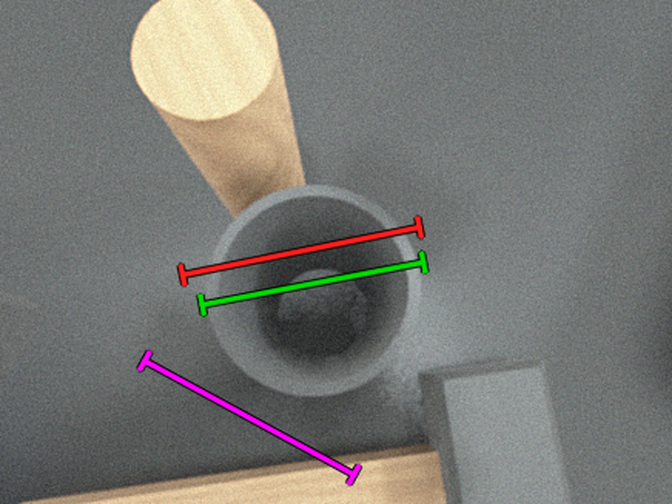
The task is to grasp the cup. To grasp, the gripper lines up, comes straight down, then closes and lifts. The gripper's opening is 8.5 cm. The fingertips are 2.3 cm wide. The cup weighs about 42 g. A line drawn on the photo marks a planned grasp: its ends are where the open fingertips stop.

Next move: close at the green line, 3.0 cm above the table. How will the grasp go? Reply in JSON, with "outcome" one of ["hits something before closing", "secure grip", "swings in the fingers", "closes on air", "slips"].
{"outcome": "secure grip"}
